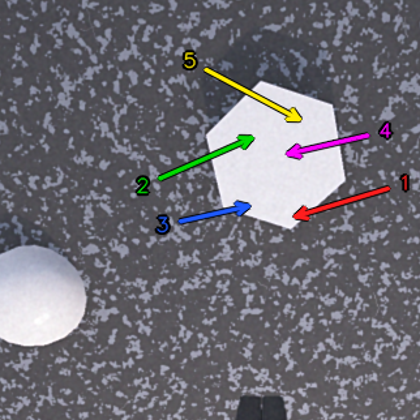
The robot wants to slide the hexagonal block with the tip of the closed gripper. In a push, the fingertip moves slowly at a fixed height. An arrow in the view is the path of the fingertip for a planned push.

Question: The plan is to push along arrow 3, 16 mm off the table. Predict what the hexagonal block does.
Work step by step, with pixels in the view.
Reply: The push goes from [180, 221] to [247, 206].
In the view, it goes mostly right.
The center of mass is at [275, 158].
The push's line passes below the center of mass.
Pushing right, below the center of mass, turns it counterclockwise.
Answer: It slides, and turns counterclockwise by about 15° (seen from above).
